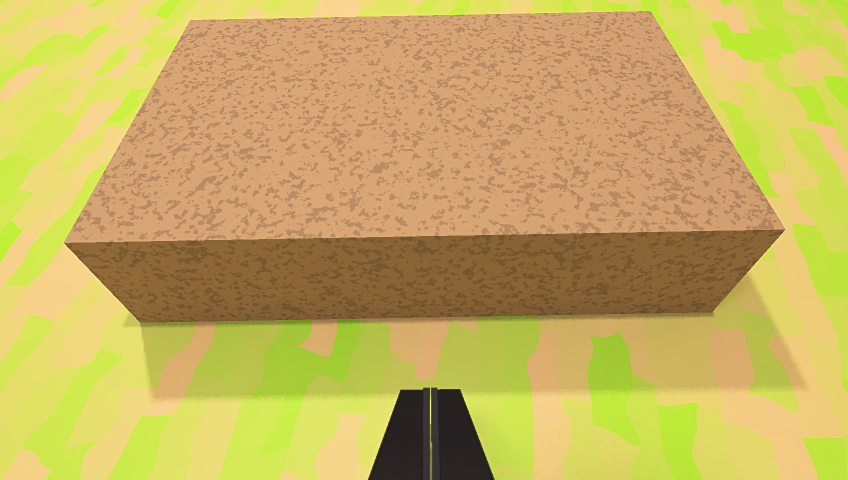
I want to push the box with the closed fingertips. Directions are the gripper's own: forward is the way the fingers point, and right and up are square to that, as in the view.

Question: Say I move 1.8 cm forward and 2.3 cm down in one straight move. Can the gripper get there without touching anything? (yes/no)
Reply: yes

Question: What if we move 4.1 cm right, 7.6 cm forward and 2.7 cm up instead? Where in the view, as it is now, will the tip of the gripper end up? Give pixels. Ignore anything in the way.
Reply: [535, 231]

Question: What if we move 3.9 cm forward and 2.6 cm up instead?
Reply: [429, 259]

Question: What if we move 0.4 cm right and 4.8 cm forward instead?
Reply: [441, 325]

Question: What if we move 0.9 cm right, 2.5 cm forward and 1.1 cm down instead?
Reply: [460, 387]

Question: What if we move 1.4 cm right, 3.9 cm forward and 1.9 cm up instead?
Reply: [473, 279]

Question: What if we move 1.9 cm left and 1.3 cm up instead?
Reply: [352, 352]
